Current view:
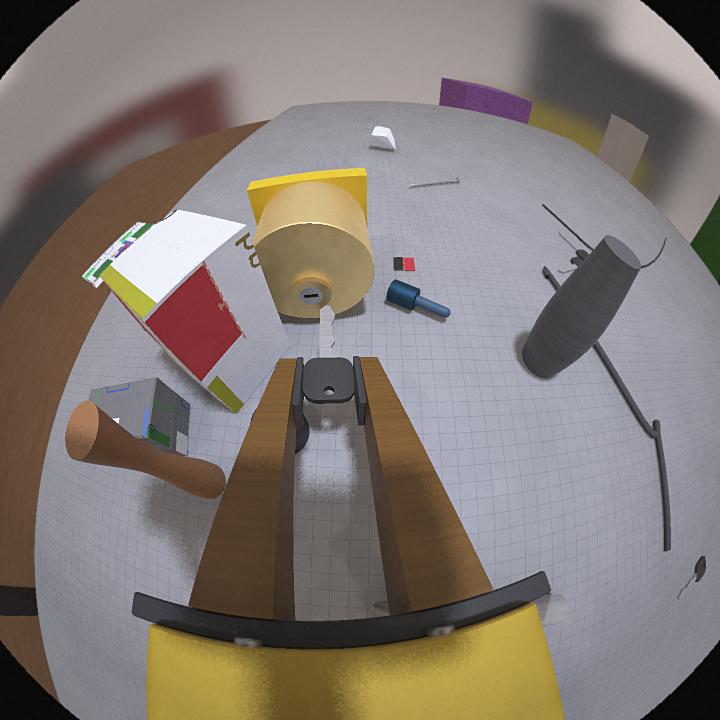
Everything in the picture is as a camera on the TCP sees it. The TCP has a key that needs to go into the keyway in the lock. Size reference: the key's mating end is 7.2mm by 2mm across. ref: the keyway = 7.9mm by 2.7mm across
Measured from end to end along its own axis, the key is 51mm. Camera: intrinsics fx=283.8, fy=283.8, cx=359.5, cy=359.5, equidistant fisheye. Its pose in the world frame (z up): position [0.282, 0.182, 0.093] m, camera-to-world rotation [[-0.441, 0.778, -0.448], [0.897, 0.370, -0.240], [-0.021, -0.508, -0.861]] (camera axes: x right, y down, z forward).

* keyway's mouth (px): [311, 295]
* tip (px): [327, 306]
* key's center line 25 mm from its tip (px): [328, 346]
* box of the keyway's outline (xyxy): [303, 293, 318, 298]
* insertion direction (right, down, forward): [-0.08, -0.86, 0.51]
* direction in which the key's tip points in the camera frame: [-0.08, -0.79, 0.60]
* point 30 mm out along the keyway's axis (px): [310, 340]
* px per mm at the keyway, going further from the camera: 1.2
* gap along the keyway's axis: 18.9 mm
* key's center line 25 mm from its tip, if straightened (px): [328, 350]
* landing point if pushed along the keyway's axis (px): [327, 280]
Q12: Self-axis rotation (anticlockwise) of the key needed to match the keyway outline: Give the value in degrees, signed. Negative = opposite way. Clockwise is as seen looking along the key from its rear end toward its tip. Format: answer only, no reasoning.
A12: 6
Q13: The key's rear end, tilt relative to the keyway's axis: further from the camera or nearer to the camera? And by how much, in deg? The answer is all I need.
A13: 7 deg nearer
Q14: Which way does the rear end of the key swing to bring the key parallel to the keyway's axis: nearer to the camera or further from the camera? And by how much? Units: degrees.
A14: 7 deg further
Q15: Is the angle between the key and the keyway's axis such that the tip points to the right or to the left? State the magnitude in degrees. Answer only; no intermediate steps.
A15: 1 deg right
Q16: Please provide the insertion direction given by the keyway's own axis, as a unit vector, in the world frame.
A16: [-0.86, -0.52, 0.00]
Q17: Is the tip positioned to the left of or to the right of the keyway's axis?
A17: right
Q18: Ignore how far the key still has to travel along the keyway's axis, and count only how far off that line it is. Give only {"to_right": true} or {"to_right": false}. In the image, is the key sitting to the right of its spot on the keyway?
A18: {"to_right": true}
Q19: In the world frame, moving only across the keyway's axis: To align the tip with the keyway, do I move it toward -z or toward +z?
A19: -z
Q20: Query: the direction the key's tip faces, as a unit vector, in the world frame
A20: [-0.85, -0.51, -0.11]
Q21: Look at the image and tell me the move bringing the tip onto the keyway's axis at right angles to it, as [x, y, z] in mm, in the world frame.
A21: [5.2, -8.6, -10.7]
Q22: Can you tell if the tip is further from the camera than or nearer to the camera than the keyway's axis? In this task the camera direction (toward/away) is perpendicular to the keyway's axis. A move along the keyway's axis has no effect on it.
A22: nearer
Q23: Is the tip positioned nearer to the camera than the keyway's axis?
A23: yes
